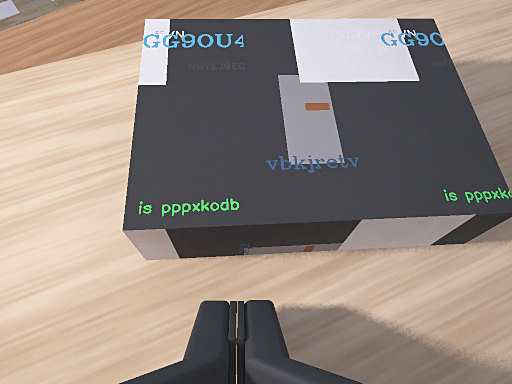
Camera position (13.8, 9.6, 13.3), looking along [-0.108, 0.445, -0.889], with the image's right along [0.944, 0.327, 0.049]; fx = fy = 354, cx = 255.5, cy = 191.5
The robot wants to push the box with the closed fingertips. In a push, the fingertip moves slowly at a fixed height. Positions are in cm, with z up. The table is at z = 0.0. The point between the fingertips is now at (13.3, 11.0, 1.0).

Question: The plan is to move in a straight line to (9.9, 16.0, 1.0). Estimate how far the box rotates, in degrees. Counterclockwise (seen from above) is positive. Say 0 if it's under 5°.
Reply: -24

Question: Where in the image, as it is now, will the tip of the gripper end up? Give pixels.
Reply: (201, 168)
